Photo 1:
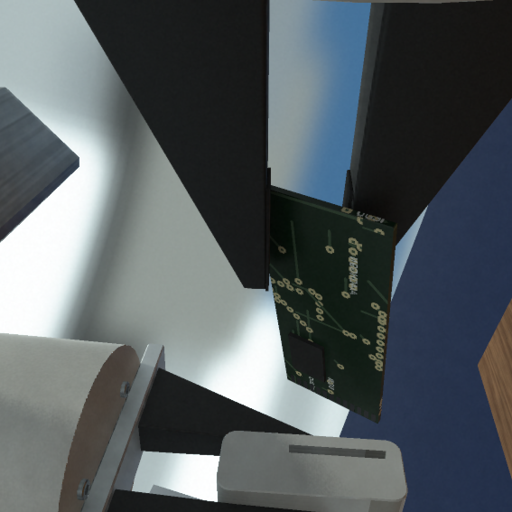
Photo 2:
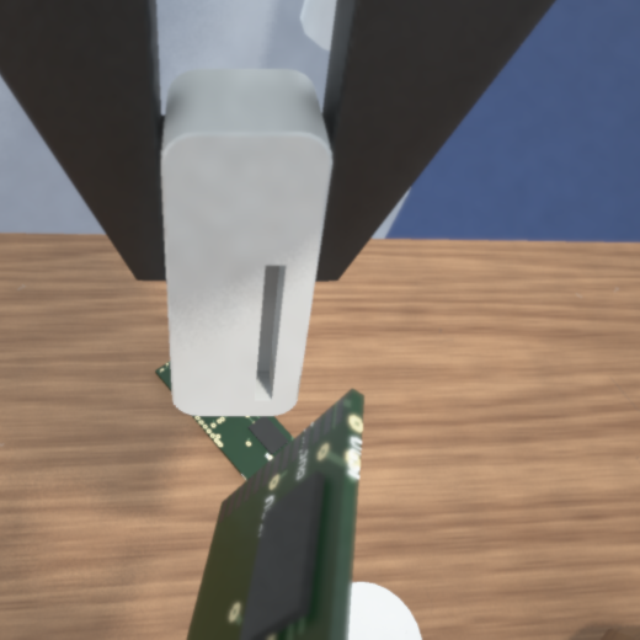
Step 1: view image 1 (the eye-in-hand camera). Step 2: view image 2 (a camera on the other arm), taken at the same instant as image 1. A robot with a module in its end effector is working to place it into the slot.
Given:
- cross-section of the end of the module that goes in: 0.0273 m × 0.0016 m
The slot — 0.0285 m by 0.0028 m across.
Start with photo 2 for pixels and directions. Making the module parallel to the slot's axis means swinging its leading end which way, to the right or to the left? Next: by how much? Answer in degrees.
Left, 12°
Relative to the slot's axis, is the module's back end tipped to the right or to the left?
Left
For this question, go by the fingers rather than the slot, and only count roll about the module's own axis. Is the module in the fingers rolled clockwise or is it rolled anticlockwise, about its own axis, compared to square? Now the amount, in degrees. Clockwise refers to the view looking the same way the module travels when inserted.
Clockwise, 31°
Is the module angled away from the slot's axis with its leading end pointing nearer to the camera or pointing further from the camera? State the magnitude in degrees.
Further, 9°
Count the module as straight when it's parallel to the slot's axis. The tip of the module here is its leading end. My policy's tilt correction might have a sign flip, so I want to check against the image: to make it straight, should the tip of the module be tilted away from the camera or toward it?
The tip should be tilted toward the camera.
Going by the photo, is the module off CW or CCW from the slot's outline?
It's off 30° CW.
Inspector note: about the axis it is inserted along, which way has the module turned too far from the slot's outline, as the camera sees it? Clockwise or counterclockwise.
clockwise
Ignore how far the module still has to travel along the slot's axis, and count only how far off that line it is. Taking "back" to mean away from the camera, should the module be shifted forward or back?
back
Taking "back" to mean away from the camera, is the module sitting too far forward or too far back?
too far forward
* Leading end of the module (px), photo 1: [332, 398]
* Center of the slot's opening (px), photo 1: [337, 451]
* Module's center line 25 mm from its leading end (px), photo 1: [329, 344]
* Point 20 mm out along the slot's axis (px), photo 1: [344, 404]
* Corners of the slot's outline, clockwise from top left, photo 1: [289, 444], [386, 451], [387, 459], [288, 452]
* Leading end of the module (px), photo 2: [286, 452]
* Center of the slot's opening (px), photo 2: [268, 339]
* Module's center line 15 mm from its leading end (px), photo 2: [266, 566]
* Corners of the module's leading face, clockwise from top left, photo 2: [221, 500], [352, 386], [364, 394], [232, 507]
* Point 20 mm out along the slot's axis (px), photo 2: [279, 459]
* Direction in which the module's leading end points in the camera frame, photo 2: [0.24, -0.55, 0.80]
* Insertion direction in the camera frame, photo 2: [0.01, -0.67, 0.75]
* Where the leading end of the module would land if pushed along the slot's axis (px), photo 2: [273, 322]
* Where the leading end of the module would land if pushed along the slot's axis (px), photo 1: [325, 449]
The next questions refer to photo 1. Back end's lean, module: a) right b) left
b
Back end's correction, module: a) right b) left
a
